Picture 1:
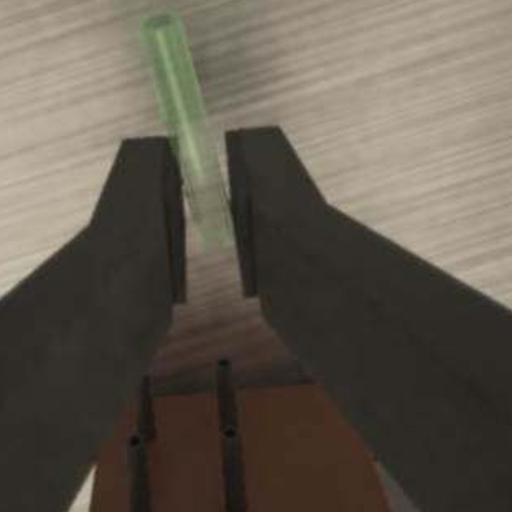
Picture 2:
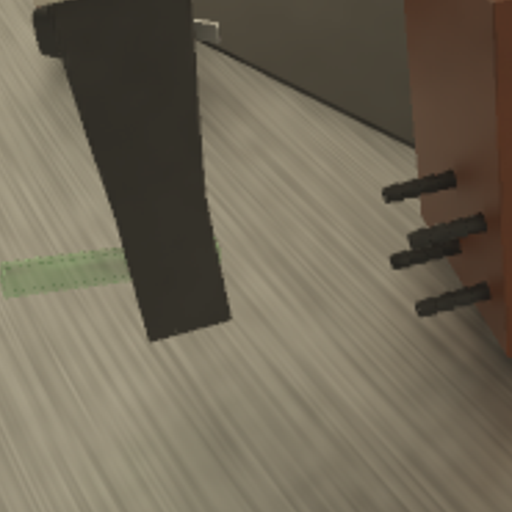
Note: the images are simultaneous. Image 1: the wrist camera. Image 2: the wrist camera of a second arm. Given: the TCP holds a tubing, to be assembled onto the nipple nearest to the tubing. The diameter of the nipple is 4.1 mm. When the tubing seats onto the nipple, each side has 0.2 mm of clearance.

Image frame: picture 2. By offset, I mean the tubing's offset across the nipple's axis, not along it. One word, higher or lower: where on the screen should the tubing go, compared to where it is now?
higher

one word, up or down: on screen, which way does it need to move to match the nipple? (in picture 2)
up

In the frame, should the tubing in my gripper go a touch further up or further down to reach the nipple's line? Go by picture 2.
up

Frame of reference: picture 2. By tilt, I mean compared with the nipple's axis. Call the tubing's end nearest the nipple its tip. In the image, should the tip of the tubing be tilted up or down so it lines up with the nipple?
up

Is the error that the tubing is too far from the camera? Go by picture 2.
Yes

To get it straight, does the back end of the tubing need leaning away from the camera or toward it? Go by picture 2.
Away from the camera

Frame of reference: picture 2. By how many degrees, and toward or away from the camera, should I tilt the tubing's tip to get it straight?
16 degrees, toward the camera.

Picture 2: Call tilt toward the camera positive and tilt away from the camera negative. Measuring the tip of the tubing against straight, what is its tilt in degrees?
-16°
